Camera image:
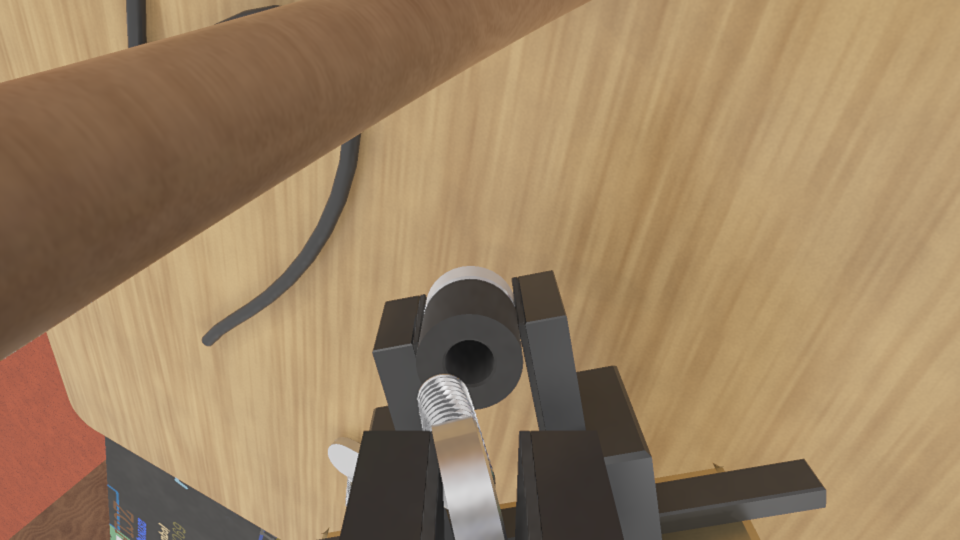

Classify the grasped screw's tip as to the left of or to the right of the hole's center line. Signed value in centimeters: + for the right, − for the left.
-0.41
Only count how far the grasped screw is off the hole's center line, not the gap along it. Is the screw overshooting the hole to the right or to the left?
left
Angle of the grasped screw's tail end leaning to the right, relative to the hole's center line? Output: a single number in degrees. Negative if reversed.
10
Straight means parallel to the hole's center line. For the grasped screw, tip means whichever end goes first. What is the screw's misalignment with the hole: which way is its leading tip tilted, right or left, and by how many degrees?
Left, 10 degrees
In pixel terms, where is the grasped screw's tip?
(442, 395)
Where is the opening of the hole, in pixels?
(469, 363)
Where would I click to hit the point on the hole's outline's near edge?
(471, 340)
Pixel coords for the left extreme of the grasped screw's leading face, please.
(417, 396)
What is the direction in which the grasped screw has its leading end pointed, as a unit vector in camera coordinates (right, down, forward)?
[-0.18, -0.34, 0.92]
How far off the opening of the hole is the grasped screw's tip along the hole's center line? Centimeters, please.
1.06 cm
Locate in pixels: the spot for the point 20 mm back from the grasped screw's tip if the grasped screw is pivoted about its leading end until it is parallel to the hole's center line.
(434, 476)
